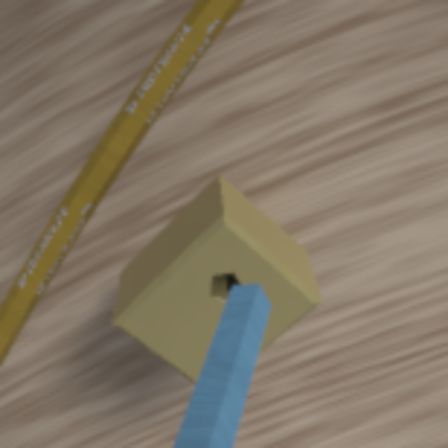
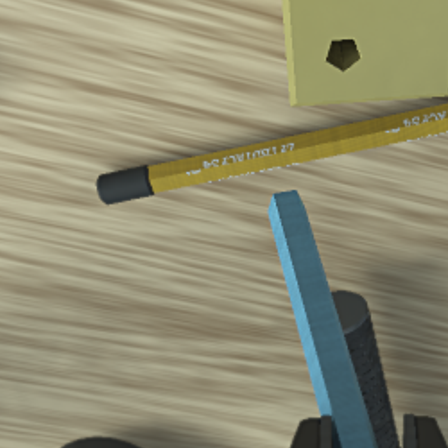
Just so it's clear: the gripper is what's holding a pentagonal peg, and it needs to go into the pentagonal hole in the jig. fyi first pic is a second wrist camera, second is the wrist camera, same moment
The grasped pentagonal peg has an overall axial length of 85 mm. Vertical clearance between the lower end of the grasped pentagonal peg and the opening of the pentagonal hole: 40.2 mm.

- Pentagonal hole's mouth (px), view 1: [225, 287]
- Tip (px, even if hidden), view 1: [249, 299]
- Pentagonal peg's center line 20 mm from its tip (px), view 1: [229, 362]
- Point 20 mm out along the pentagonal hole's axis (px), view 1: [229, 330]
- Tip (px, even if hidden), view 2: [285, 202]
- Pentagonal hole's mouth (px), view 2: [343, 54]
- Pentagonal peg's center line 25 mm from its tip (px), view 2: [312, 297]
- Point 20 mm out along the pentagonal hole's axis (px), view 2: [350, 96]
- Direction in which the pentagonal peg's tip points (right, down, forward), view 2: [-0.21, -0.73, 0.65]
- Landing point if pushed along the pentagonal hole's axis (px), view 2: [282, 103]
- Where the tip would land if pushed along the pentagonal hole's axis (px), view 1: [236, 215]
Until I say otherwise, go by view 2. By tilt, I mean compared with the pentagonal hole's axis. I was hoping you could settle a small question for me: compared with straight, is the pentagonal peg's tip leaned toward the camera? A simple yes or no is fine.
Yes
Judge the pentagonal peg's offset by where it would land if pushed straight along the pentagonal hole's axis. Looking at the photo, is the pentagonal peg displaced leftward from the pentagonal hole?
Yes
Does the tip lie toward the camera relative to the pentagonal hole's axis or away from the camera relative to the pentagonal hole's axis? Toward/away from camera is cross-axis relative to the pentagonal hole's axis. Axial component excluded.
Away
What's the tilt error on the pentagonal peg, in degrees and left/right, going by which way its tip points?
9° left
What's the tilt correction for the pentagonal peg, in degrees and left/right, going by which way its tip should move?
9° right
